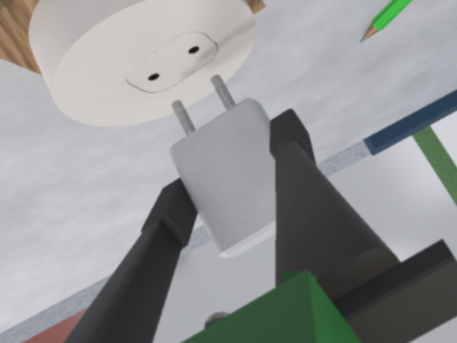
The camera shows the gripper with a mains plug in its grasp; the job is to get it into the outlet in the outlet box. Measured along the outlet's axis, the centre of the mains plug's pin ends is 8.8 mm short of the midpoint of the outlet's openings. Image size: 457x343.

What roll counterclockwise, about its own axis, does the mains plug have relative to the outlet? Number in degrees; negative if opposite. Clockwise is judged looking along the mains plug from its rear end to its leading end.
-1

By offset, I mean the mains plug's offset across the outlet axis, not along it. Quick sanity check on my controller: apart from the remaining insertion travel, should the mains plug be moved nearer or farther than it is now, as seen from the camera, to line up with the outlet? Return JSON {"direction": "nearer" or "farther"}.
{"direction": "nearer"}

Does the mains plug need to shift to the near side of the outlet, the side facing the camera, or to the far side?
near

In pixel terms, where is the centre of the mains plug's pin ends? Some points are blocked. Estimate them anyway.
(195, 89)

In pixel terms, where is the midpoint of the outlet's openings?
(173, 63)

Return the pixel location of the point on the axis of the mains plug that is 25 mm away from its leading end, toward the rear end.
(222, 142)

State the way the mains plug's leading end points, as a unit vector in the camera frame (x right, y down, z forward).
[-0.48, -0.84, 0.25]

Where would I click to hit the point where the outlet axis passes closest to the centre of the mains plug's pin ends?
(183, 82)

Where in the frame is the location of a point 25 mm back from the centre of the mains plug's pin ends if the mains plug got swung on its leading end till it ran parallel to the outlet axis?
(222, 142)

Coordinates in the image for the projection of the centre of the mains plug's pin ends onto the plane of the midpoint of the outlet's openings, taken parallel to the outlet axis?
(186, 72)
